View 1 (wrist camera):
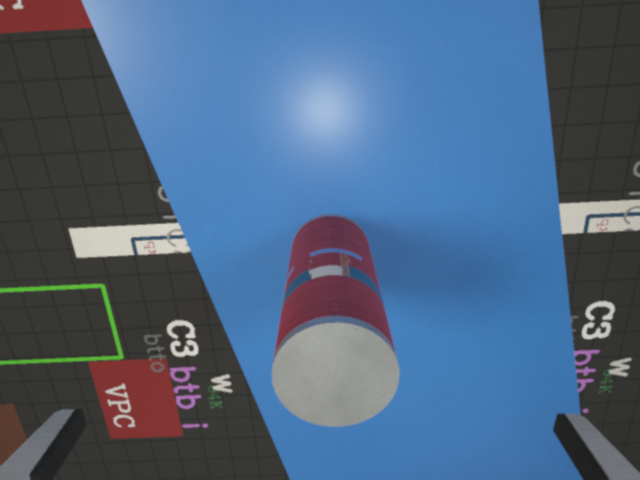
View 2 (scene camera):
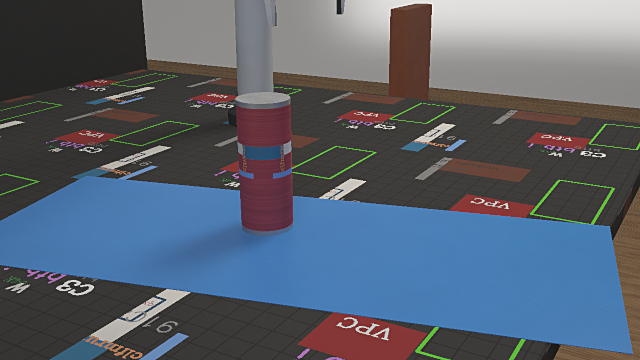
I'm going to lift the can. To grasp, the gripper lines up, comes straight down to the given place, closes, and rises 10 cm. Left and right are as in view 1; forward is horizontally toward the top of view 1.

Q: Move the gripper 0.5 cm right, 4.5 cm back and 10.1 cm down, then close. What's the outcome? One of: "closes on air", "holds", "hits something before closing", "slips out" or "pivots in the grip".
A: holds

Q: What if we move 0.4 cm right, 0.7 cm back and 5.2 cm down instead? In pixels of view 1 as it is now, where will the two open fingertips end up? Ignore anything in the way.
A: [177, 319] and [487, 321]

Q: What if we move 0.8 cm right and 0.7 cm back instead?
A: [127, 440] and [585, 444]

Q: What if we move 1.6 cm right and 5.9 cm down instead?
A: [216, 289] and [519, 291]
